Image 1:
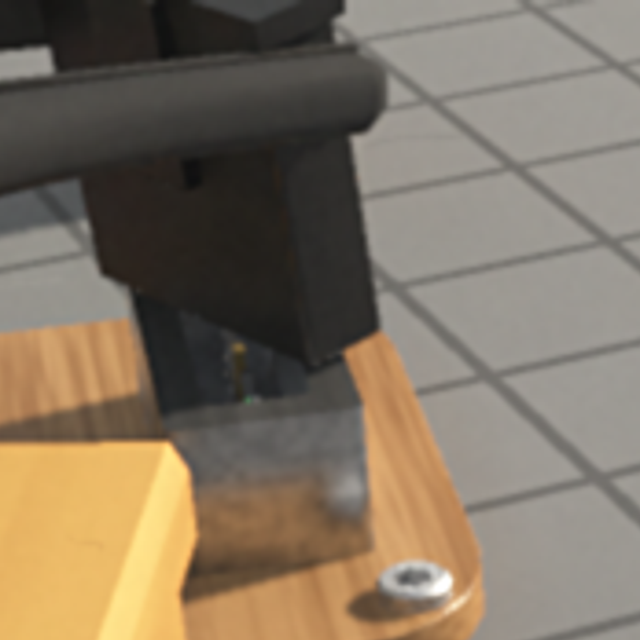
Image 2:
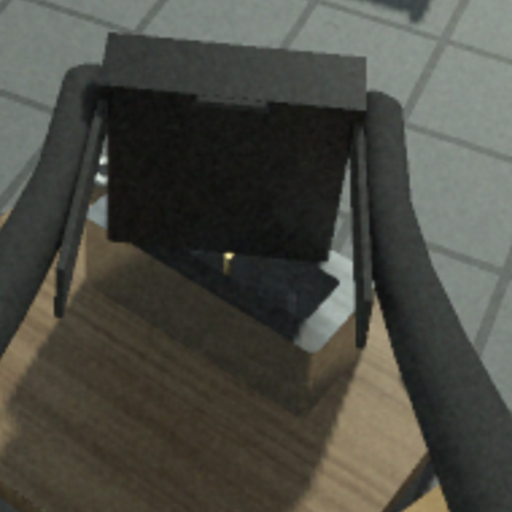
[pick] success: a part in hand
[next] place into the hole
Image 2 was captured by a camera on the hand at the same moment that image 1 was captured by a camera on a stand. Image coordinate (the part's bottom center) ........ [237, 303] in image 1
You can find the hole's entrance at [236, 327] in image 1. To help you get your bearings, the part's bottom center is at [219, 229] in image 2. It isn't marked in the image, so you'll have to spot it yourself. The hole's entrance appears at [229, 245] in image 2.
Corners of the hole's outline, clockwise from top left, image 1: [166, 266], [263, 255], [312, 394], [205, 407]
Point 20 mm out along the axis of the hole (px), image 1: [204, 46]
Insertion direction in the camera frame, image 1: [0.03, 0.82, 0.57]
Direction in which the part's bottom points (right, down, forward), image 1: [0.09, 0.78, 0.62]
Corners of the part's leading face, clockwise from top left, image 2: [113, 194], [330, 216], [328, 265], [105, 242]
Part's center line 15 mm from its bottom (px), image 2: [228, 137]
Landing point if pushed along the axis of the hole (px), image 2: [218, 235]
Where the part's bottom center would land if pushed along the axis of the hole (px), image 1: [238, 316]
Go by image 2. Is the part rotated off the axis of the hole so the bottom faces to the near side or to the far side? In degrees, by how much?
5.1° to the far side
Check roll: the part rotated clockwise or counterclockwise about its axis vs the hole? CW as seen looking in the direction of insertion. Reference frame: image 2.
Counterclockwise
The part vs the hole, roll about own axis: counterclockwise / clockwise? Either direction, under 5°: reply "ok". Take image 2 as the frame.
Counterclockwise
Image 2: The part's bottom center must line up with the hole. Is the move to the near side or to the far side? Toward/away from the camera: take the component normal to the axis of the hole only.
Near side
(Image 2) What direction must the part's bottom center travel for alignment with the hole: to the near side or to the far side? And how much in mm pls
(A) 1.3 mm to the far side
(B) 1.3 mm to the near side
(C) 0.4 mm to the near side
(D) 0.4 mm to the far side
B
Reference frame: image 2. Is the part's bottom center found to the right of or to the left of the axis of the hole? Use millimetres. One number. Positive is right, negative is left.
-1.3
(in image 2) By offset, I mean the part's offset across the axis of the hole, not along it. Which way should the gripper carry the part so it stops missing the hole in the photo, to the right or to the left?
It should carry it to the right.
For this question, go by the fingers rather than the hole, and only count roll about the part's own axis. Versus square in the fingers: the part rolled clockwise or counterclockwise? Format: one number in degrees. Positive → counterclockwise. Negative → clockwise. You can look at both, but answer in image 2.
0.0
